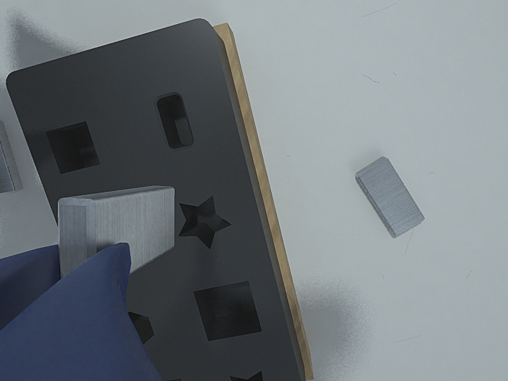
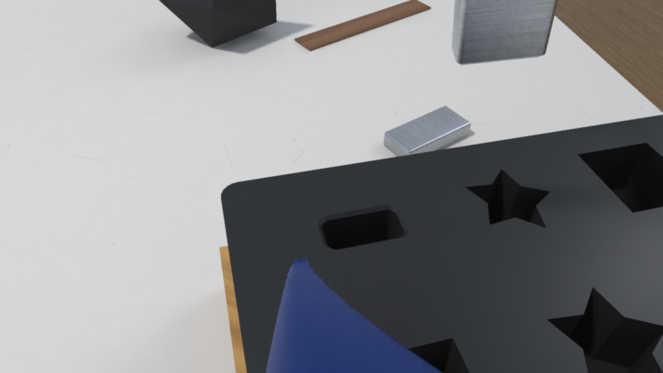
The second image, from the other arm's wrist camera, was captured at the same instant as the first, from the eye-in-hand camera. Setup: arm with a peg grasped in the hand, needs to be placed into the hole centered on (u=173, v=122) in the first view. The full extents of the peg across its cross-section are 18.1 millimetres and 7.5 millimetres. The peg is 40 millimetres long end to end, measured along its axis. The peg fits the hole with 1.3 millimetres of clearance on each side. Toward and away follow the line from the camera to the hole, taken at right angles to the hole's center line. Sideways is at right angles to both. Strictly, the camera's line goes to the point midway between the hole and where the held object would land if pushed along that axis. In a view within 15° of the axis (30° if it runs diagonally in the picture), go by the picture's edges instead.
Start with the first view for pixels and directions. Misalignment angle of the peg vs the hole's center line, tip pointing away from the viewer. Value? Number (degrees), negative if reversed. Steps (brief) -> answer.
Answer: If it were straight, the peg would be seen about 24° from end-on
It's seen about 24° from end-on
Its rear end leans 24 - 24 = 0°
Answer: 0

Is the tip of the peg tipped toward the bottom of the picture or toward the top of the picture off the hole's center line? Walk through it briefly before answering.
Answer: Tip at (163, 216)
30 mm back along its center line: (105, 237)
If it were straight, that would be at (118, 257)
The difference has a component of 23.4 px toward the top of the picture
At about 4.78 px/mm, that's 23.4 / 4.78 = 4.9 mm
Its rear end leans asin(4.9 / 30) = 9° that way, so its tip points toward the bottom of the picture
Answer: Down

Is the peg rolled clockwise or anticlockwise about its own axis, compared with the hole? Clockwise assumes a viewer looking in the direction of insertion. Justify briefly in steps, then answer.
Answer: Across its tip, its midline runs from (163, 243) to (163, 189)
Matched to the hole, that would run from (169, 243) to (157, 190)
So it's rolled about 14° clockwise
Answer: Clockwise
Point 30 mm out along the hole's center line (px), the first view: (146, 124)
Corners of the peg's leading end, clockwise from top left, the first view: (154, 189), (172, 189), (172, 244), (154, 243)
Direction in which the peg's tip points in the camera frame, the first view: [0.15, -0.07, 0.99]
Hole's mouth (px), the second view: (363, 226)
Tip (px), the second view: (496, 53)
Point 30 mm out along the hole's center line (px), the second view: (372, 133)
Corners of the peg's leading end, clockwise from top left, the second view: (456, 50), (531, 42), (538, 57), (461, 65)
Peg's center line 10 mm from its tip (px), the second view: (503, 10)
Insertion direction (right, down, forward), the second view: [-0.02, 0.72, 0.69]
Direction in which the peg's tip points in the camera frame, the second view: [0.12, 0.65, 0.75]
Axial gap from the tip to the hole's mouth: 44.7 mm
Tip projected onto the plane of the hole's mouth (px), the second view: (455, 202)
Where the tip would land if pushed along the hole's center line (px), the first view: (197, 185)
